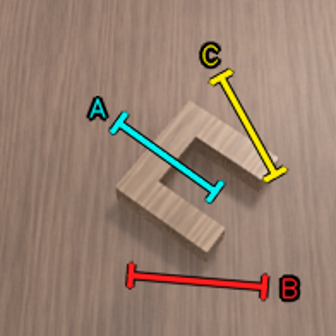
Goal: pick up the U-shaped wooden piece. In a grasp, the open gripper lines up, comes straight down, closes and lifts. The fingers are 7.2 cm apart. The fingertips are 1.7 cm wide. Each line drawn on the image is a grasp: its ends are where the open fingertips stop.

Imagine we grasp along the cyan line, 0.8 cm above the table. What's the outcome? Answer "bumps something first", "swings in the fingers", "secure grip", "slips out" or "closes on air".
secure grip
